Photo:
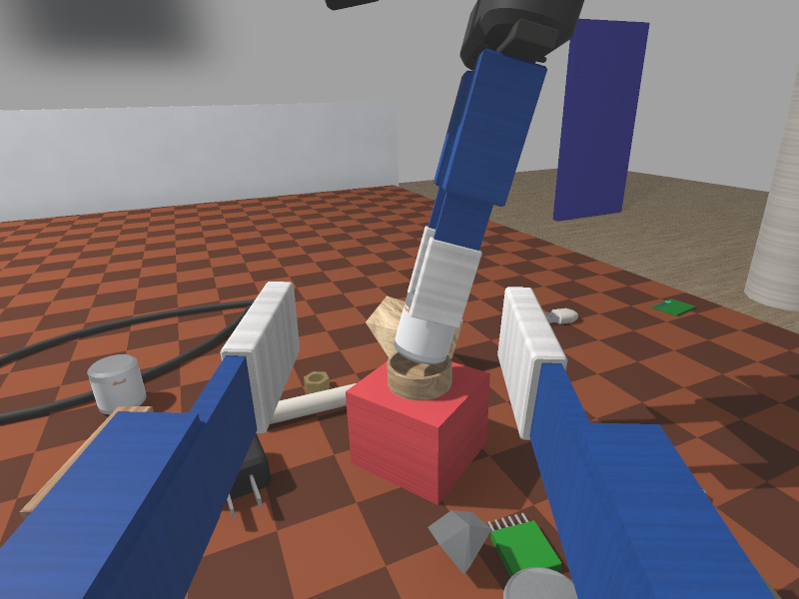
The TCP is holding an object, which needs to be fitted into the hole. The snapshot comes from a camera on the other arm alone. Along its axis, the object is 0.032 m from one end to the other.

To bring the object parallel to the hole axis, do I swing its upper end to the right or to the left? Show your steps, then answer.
Leading end at [419, 353]
10 mm back along its center line: [424, 336]
If it were straight, that would be at [418, 336]
The difference has a component of 5.2 px to the right
At about 1.91 px/mm, that's 5.2 / 1.91 = 2.7 mm
Its upper end leans asin(2.7 / 10) = 16° that way, so its leading end points to the left
Final answer: left
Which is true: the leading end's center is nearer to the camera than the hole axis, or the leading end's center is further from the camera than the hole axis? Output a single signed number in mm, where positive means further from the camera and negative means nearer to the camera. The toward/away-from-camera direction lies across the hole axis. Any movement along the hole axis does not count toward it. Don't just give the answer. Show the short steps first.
Leading end at [419, 353], hole at [419, 361]
Gap along the axis ≈ 3.8 mm
Pushed straight in, it lands at [419, 359]
Its miss has a component of 1.5 px further from the camera
Scale that way ≈ 0.94 px/mm
Offset = 1.5 / 0.94 = 1.6 mm
Final answer: +1.6
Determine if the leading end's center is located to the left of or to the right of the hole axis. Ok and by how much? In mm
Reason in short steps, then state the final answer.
Leading end at [419, 353], hole at [419, 361]
Gap along the axis ≈ 3.8 mm
Pushed straight in, it lands at [419, 359]
Its miss has a component of 0.2 px to the left
Scale that way ≈ 1.88 px/mm
Offset = 0.2 / 1.88 = 0.1 mm
Final answer: 0.1 mm left
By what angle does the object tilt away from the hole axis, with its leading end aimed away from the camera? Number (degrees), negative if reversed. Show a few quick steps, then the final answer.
If it were straight, the object would be seen about 61° from end-on
It's seen about 69° from end-on
Its upper end leans 69 - 61 = 8° further from the camera, so its leading end points nearer to the camera
Final answer: -8
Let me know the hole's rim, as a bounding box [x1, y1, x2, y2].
[390, 347, 448, 376]
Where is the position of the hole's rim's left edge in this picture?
[390, 361]
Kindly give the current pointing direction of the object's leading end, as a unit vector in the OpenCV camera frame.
[-0.25, 0.93, 0.27]
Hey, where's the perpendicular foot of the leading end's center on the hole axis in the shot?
[419, 355]
